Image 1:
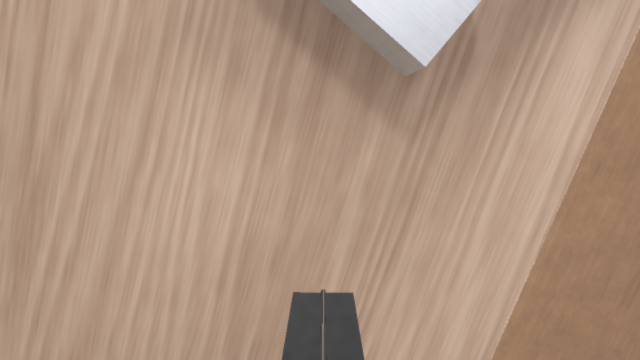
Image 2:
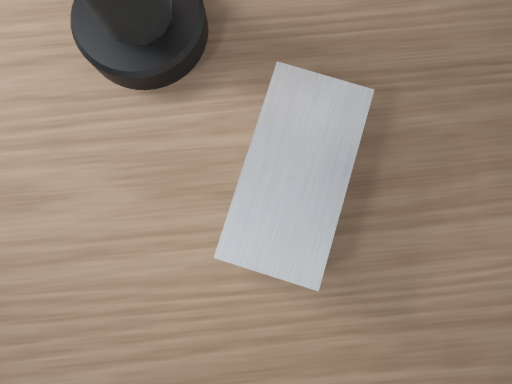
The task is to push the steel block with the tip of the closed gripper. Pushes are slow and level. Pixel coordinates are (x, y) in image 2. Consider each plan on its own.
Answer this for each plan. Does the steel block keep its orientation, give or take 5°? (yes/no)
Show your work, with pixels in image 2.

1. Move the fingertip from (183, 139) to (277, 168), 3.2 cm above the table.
Center of mass: (292, 177)
The line of the push goes through the center of mass.
That leaves almost no lever to turn it.
Answer: yes

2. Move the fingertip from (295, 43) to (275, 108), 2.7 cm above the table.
Center of mass: (292, 177)
Looking along the push, its line passes 2.2 cm right of the center of mass.
Pushing on the right turns it counterclockwise.
Answer: no

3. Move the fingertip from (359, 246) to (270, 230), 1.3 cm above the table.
Center of mass: (292, 177)
Looking along the push, its line passes 3.4 cm left of the center of mass.
Pushing on the left turns it clockwise.
Answer: no

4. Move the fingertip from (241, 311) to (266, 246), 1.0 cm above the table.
Center of mass: (292, 177)
Looking along the push, its line passes 0.1 cm right of the center of mass.
That leaves almost no lever to turn it.
Answer: yes

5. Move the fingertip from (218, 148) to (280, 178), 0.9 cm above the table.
Center of mass: (292, 177)
Looking along the push, its line passes 0.2 cm right of the center of mass.
That leaves almost no lever to turn it.
Answer: yes

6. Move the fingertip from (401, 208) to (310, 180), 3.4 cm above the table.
Center of mass: (292, 177)
Looking along the push, its line passes 0.2 cm left of the center of mass.
That leaves almost no lever to turn it.
Answer: yes

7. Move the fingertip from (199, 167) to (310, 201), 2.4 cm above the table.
Center of mass: (292, 177)
Looking along the push, its line passes 1.1 cm right of the center of mass.
Pushing on the right turns it counterclockwise.
Answer: no

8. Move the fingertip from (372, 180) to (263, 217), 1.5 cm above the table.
Center of mass: (292, 177)
Looking along the push, its line passes 1.7 cm left of the center of mass.
Pushing on the left turns it clockwise.
Answer: no
